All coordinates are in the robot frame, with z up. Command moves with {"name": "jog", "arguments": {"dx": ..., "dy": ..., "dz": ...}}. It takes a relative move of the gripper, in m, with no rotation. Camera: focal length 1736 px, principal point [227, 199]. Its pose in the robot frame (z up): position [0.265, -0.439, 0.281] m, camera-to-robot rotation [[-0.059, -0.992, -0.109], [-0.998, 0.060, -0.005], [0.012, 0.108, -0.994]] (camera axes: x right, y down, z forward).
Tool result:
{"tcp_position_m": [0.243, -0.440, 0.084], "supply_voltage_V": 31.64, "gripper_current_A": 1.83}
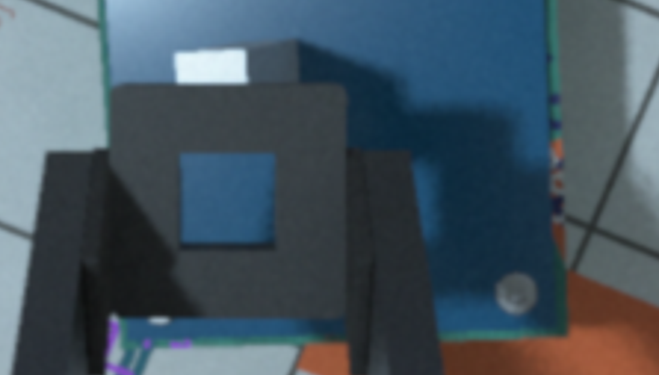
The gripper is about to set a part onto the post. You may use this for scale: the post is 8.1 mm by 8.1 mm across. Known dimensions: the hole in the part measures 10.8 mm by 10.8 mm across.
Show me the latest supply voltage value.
31.64 V
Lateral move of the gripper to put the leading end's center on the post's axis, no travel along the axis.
{"name": "jog", "arguments": {"dx": 0.013, "dy": 0.002, "dz": 0.000}}
